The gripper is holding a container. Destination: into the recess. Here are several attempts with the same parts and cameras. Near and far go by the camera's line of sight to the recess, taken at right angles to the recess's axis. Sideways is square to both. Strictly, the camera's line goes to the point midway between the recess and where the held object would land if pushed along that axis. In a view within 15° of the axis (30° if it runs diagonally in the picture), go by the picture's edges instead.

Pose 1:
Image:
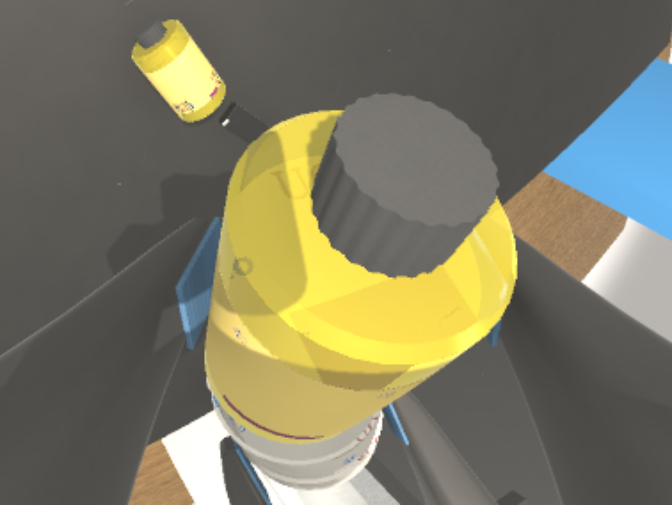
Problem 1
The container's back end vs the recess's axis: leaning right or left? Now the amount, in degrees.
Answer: 15° right
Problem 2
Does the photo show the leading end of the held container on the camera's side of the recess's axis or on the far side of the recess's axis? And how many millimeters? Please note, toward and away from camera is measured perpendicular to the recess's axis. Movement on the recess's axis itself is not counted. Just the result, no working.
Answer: 0.5 mm to the far side
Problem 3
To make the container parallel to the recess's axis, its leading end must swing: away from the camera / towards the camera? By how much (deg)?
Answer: 6° towards
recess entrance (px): (297, 381)
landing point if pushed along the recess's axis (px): (297, 379)
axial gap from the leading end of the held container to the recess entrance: 15.2 mm

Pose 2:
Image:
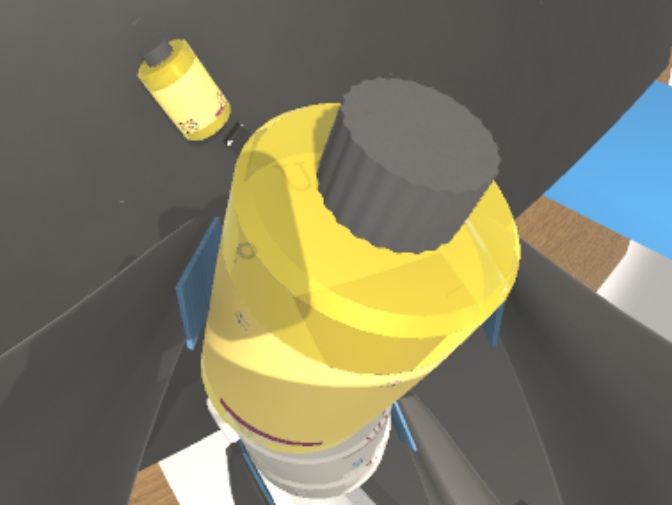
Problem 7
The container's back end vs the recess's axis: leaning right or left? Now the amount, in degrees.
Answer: 16° right
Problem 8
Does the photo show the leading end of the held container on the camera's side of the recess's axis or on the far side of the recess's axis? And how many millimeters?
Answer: 2.9 mm to the camera's side
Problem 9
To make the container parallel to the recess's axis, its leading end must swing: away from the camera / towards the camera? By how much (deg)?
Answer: 4° towards
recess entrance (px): (306, 382)
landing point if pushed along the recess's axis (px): (296, 393)
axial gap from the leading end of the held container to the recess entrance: 16.5 mm

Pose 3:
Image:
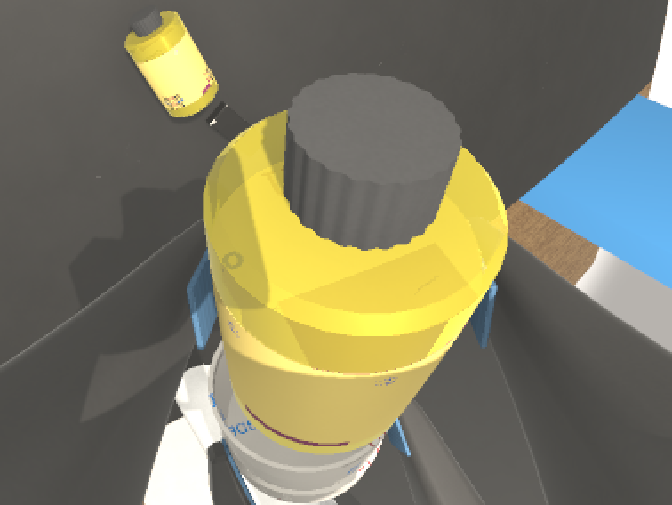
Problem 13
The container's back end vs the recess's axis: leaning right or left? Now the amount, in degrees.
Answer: 2° right
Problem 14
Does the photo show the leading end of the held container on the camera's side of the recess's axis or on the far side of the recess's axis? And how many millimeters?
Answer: 1.4 mm to the far side
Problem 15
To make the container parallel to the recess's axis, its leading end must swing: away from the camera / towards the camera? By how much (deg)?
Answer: 0°
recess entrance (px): (304, 381)
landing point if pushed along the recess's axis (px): (320, 378)
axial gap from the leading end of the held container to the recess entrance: 3.8 mm

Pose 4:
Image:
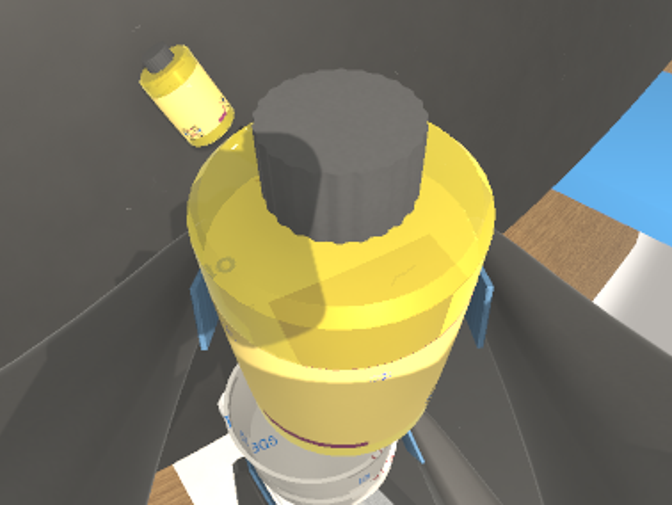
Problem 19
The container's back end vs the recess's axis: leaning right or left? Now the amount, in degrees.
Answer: 2° right
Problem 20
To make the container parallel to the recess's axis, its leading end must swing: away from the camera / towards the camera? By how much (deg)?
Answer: 0°
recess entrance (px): (310, 401)
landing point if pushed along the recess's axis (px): (344, 396)
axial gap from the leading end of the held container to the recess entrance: 16.8 mm

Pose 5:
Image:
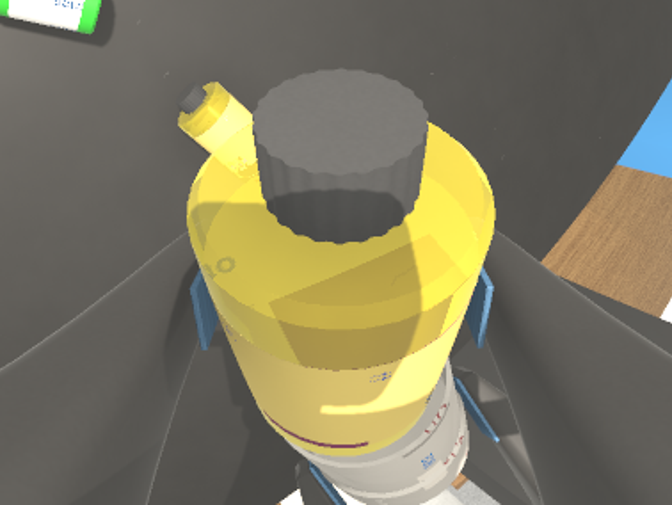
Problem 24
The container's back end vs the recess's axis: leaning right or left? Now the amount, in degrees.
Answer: 12° right
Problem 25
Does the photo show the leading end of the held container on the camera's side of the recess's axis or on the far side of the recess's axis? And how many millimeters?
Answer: 0.4 mm to the camera's side
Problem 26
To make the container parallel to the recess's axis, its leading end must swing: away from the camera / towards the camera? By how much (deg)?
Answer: 9° towards
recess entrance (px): (357, 381)
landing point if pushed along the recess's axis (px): (350, 387)
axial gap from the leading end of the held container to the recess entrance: 8.0 mm
